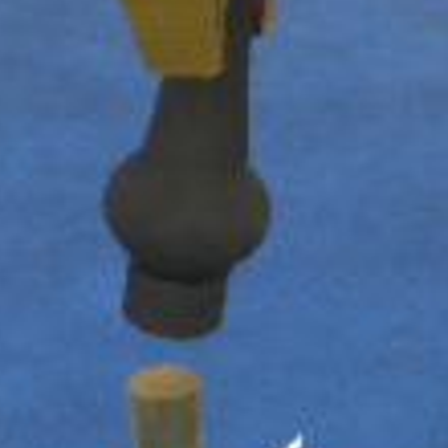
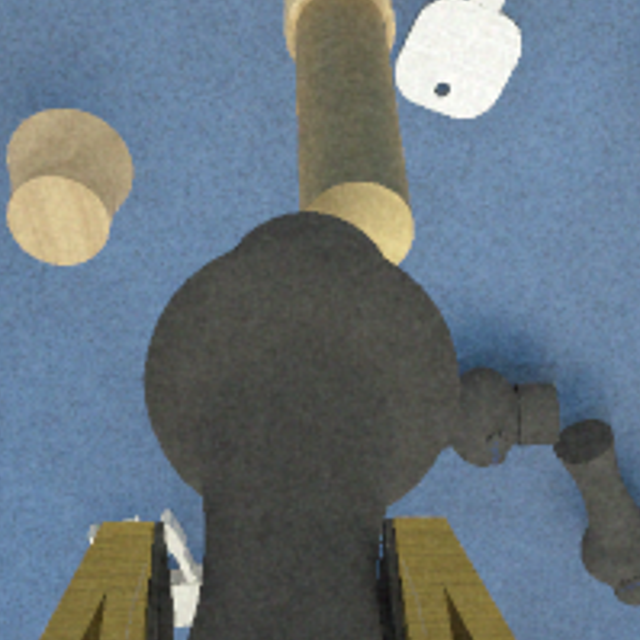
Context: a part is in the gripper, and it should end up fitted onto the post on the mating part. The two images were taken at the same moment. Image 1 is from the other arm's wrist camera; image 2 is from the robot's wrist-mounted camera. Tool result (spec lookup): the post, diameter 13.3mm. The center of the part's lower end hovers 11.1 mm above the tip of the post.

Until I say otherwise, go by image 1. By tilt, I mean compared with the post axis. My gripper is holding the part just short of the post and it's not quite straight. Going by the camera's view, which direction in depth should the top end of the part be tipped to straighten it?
Away from the camera
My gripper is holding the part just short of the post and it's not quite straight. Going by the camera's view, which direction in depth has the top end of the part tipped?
Toward the camera
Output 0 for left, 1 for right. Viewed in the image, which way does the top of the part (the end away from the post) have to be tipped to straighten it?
0
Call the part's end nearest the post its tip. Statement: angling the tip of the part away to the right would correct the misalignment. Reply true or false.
true
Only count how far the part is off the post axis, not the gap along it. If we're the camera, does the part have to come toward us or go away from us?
toward us
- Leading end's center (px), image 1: [171, 315]
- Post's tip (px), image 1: [163, 382]
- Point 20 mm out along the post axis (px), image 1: [157, 284]
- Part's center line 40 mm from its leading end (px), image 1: [201, 106]
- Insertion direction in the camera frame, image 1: [0.05, 0.80, 0.60]
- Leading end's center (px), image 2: [307, 292]
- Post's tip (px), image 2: [356, 233]
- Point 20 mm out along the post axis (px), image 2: [365, 338]
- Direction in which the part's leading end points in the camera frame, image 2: [0.04, -0.61, 0.79]
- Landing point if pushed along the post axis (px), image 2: [305, 236]
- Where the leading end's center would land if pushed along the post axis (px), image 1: [174, 367]
